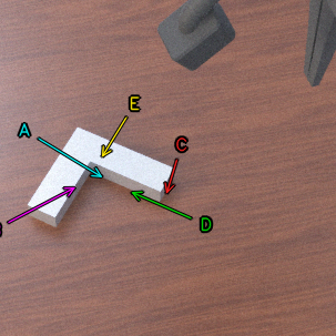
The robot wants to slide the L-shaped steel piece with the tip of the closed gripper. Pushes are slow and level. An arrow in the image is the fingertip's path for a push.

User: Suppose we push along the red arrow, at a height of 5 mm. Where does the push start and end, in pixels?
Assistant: From [176, 159] to [166, 192]

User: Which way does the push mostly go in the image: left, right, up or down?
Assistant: down

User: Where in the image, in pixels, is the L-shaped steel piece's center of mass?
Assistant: [95, 173]

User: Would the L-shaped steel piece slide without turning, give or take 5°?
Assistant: No
